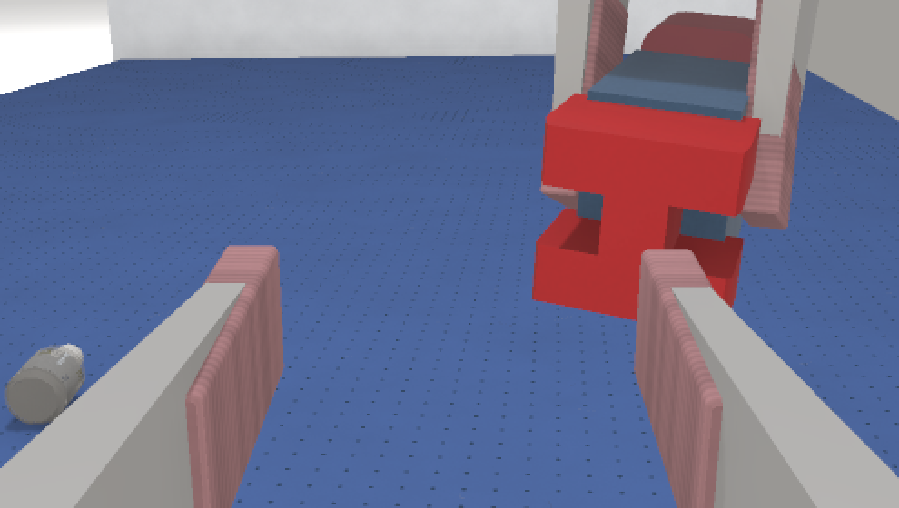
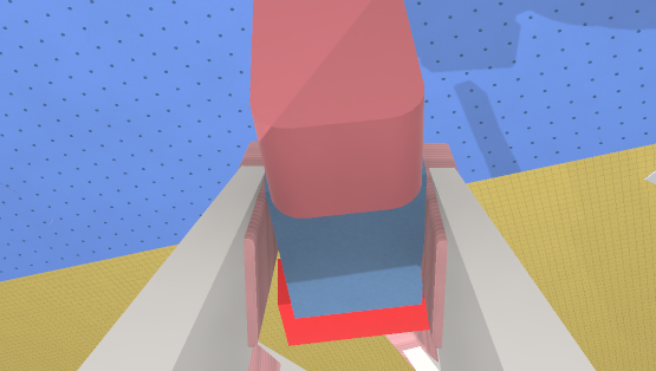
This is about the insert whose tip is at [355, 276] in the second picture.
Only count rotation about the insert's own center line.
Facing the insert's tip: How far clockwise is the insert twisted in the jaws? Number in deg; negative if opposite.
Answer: 6
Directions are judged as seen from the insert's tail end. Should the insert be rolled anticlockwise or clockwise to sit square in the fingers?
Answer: Clockwise
